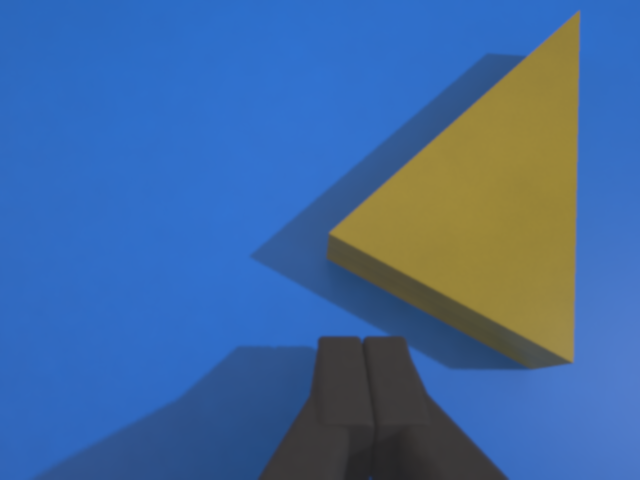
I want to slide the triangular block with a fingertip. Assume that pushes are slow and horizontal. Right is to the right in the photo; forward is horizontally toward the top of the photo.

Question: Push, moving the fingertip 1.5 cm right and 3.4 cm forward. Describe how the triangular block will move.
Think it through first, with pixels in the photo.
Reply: The push goes from (360, 364) to (409, 237).
In the photo, it goes mostly up.
The center of mass is at (484, 198). Projected to the push's height, it's at (488, 193).
The push's line passes left of the center of mass.
Pushing up, left of the center of mass, turns it clockwise.
Answer: It slides, and turns clockwise by about 10° (seen from above).

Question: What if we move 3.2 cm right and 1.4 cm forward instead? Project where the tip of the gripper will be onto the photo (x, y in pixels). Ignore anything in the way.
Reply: (478, 308)
